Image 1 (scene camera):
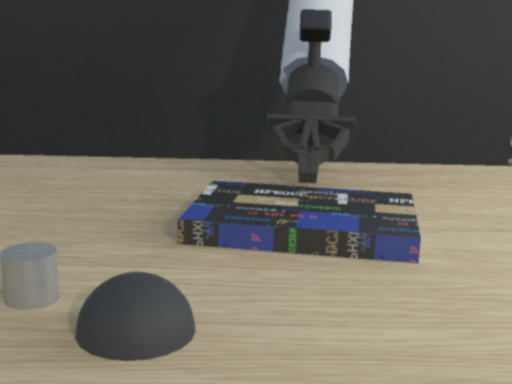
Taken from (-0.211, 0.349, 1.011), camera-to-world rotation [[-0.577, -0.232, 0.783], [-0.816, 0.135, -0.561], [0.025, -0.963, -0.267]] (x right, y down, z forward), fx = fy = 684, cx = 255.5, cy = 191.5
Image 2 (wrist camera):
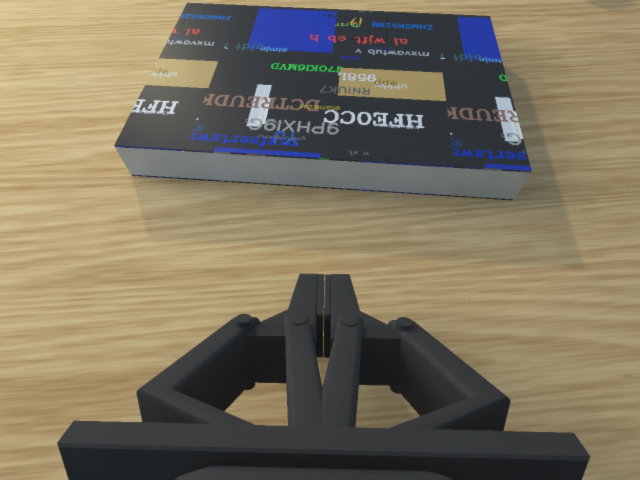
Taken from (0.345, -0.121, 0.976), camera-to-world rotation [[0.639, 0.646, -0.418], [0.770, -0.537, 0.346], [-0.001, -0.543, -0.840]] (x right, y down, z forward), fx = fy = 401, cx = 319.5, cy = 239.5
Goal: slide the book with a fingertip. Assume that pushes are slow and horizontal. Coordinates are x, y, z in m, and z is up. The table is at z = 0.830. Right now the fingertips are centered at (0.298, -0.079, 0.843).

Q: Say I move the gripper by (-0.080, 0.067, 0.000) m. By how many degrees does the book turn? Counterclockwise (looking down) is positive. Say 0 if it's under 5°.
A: 0

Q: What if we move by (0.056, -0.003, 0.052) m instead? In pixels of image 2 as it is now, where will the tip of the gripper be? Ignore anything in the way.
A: (497, 387)
